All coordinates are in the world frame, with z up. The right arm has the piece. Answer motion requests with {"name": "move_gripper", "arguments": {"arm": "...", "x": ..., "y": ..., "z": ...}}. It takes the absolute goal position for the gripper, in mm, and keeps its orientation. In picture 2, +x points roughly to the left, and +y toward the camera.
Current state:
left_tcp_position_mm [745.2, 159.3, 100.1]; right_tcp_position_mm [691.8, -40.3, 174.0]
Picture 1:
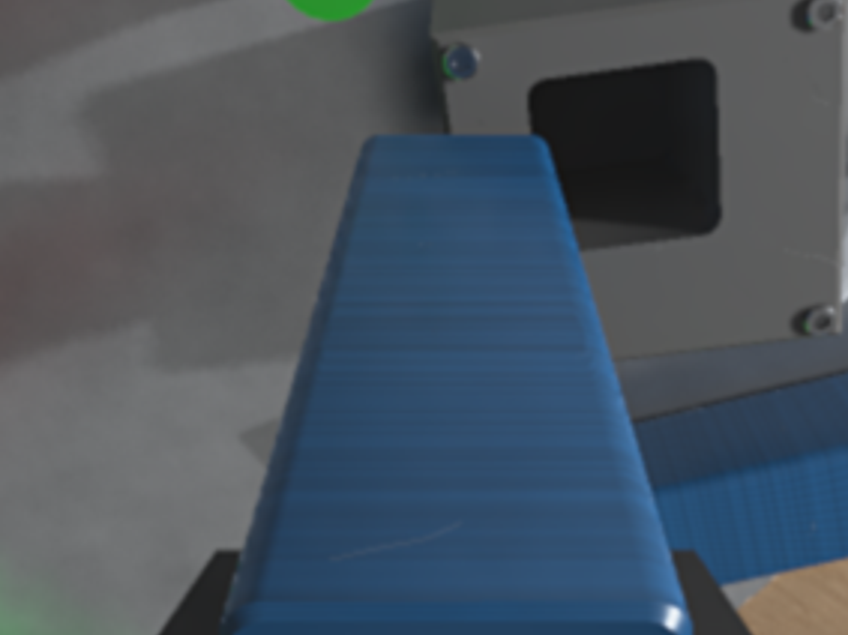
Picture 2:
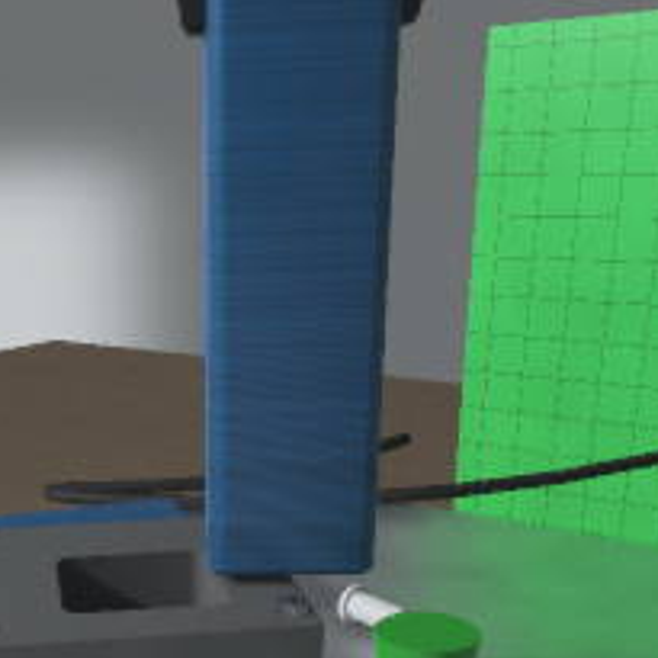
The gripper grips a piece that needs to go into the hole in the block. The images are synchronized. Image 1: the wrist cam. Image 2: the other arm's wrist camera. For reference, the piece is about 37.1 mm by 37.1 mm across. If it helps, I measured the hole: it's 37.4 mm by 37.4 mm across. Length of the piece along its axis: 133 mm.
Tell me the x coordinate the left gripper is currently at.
745.2 mm
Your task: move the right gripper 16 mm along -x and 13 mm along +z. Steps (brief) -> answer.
Now at [691.8, -40.3, 174.0]
Move by [-16.0, 0.0, 13.0]
x: 691.8 - 16.0 = 675.8
y: -40.3 + 0.0 = -40.3
z: 174.0 + 13.0 = 187.0
Answer: {"name": "move_gripper", "arguments": {"arm": "right", "x": 675.8, "y": -40.3, "z": 187.0}}
